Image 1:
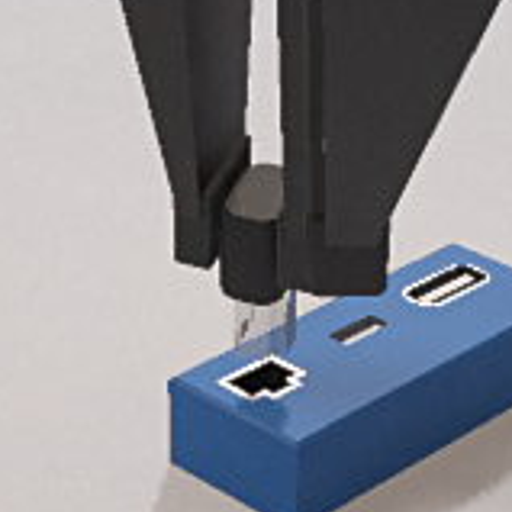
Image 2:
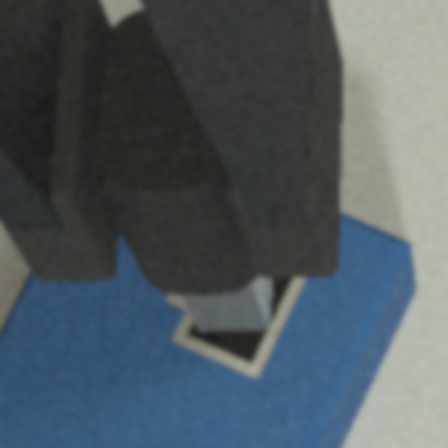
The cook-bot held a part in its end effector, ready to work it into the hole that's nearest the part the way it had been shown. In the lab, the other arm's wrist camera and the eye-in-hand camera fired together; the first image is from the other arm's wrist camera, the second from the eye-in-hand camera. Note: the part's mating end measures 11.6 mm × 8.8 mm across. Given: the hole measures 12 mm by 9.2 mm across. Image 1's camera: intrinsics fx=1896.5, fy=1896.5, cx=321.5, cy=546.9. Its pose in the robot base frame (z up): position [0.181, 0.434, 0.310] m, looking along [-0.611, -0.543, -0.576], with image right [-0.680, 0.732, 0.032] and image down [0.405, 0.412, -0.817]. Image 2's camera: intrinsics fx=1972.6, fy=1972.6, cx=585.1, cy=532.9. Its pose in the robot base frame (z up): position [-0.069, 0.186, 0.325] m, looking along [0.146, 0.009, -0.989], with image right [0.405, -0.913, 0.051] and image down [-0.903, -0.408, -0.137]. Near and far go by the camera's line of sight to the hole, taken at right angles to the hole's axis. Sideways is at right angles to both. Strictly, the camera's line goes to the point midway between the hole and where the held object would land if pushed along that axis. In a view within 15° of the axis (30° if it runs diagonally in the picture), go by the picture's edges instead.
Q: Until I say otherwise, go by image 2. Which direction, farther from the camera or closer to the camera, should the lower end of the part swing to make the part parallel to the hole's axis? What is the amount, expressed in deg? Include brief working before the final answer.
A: If it were straight, the part would be seen about 17° from end-on
It's seen about 27° from end-on
Its back end leans 27 - 17 = 10° farther from the camera, so its lower end points closer to the camera
=> farther, 10°

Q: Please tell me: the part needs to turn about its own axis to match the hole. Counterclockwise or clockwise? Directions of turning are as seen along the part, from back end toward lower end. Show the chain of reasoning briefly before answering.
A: Across its lower end, its midline runs from [190, 275] to [284, 273]
Matched to the hole, that would run from [195, 257] to [279, 291]
So it's rolled about 25° counterclockwise
=> clockwise

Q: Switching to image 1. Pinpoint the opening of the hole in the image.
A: [261, 377]

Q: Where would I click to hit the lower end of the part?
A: [261, 341]

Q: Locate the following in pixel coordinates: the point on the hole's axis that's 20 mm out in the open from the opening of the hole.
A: [263, 278]

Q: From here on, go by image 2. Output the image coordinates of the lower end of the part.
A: [237, 274]

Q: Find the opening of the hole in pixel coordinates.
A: [245, 295]

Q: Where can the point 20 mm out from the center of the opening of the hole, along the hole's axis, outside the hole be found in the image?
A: [218, 236]

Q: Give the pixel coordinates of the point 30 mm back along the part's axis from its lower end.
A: [170, 111]

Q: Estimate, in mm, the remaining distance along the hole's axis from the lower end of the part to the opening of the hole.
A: 7.5 mm

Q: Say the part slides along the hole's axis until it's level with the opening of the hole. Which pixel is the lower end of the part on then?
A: [246, 294]

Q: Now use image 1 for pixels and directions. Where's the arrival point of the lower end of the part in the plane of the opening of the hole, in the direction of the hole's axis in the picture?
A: [261, 377]

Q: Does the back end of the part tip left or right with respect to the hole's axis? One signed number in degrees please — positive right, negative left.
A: 0
